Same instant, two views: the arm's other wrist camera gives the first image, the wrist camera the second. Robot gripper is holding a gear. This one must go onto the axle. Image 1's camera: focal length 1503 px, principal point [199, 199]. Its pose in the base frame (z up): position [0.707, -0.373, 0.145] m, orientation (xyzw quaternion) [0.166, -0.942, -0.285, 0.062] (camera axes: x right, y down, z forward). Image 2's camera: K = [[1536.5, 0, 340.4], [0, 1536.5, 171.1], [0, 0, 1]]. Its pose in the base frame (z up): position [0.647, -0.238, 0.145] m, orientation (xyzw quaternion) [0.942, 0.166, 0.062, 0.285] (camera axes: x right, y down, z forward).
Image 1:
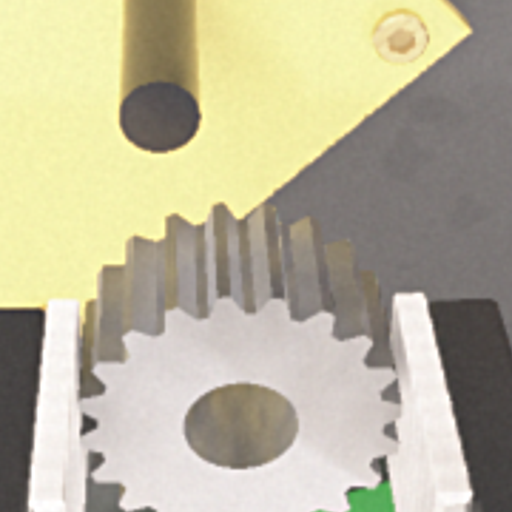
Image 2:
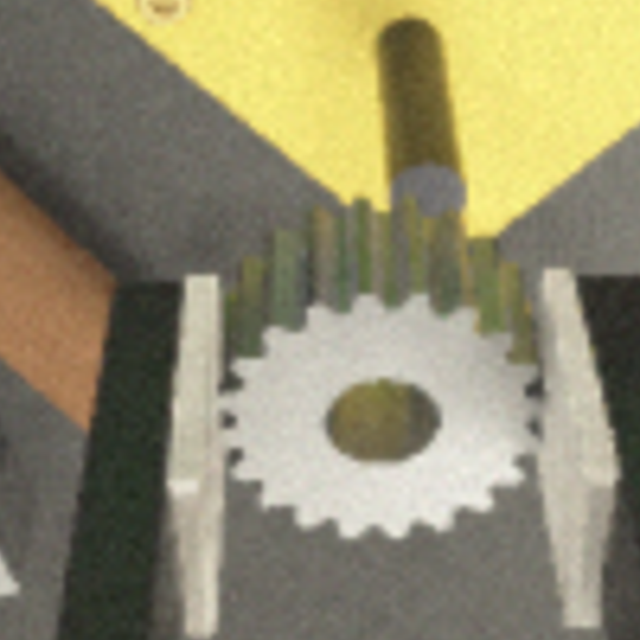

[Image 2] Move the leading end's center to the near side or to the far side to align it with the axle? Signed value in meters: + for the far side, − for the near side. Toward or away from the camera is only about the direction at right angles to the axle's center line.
0.0055

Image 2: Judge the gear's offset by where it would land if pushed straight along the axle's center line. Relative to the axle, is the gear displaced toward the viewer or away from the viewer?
Toward the viewer
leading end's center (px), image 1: [234, 326]
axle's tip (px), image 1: [159, 118]
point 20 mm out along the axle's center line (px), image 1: [159, 251]
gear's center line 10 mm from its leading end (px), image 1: [240, 414]
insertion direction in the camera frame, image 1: [-0.02, -0.56, 0.83]
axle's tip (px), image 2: [427, 198]
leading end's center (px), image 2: [375, 319]
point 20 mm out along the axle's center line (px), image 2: [444, 342]
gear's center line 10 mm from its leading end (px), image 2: [381, 410]
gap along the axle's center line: 0.0231 m
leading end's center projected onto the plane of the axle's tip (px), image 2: [365, 153]
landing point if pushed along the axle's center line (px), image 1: [223, 164]

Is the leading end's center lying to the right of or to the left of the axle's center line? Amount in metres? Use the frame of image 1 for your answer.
right, 0.0056 m

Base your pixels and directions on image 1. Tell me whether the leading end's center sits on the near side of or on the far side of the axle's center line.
far side

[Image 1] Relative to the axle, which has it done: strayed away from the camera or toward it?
away
